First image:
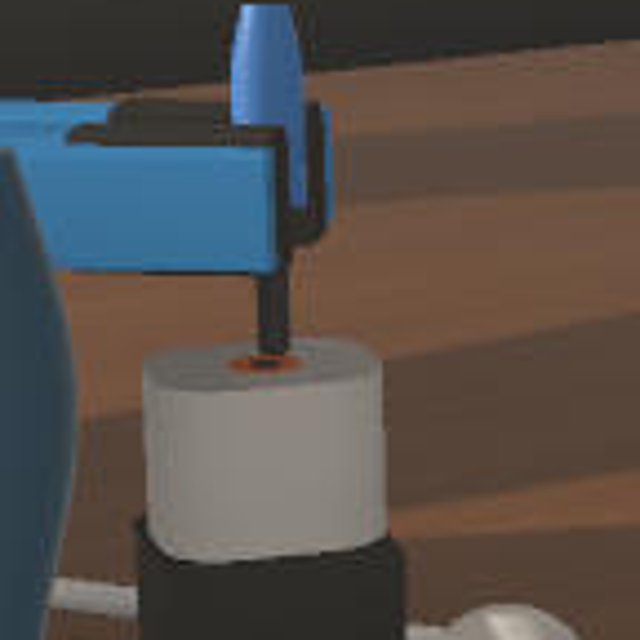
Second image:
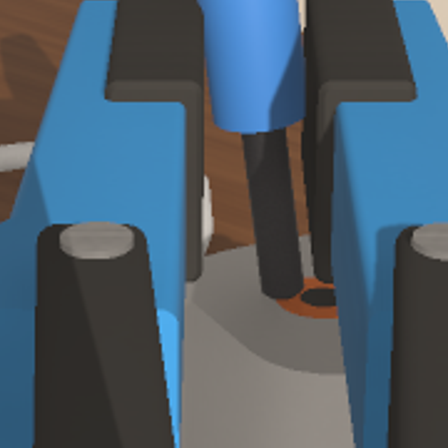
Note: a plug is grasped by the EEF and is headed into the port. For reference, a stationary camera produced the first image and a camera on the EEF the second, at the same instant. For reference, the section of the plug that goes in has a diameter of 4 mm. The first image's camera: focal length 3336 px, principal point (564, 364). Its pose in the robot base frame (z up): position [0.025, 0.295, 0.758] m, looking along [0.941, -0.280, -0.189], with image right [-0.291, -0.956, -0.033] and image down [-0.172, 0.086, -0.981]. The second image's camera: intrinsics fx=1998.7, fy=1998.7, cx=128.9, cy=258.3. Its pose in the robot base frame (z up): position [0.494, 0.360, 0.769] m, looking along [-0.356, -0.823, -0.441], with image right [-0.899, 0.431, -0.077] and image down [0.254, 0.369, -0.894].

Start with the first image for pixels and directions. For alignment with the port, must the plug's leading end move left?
yes
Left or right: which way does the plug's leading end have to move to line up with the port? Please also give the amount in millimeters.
left, 1.2 mm
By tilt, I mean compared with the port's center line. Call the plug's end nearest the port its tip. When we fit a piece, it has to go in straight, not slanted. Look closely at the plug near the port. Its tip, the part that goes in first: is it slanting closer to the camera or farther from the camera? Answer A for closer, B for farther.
A
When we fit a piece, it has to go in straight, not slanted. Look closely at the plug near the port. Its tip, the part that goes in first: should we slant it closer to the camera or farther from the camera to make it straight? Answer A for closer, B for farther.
B
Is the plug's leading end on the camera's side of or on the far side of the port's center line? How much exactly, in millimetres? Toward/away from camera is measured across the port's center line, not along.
far side, 3.4 mm
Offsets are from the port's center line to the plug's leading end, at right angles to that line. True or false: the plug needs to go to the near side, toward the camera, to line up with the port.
True
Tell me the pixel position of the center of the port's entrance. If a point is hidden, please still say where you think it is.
(265, 364)
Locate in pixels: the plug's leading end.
(274, 353)
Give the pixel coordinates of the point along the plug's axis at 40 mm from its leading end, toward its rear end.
(265, 22)
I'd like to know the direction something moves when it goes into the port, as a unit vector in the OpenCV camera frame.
[0.01, 0.97, 0.25]
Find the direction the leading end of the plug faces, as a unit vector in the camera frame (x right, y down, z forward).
[0.01, 0.99, 0.13]
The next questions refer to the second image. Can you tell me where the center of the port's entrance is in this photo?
(323, 297)
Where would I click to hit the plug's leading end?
(283, 293)
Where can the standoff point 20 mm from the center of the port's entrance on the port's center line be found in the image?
(329, 92)
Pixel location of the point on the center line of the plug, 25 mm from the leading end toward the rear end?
(252, 38)
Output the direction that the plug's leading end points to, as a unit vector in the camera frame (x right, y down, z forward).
[0.14, 0.89, 0.43]
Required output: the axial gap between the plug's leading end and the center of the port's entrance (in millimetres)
0.3 mm
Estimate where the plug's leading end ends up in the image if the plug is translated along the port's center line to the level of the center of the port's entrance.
(283, 296)
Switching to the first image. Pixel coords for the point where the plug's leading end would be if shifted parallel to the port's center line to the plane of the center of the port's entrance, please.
(274, 356)
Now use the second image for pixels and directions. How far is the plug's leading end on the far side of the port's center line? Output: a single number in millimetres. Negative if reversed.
0.0
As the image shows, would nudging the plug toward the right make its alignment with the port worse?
No
